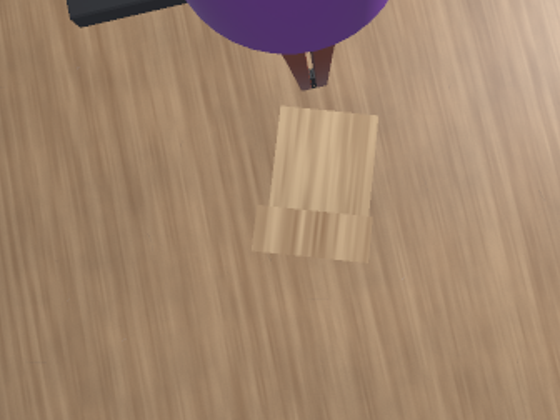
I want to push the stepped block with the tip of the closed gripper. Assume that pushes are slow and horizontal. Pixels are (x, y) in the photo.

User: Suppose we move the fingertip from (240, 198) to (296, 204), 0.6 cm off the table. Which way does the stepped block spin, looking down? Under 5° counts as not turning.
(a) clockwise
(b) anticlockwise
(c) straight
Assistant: c

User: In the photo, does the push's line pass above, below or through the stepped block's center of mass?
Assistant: Through it

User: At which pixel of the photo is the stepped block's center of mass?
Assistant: (318, 206)

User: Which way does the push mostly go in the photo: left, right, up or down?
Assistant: right
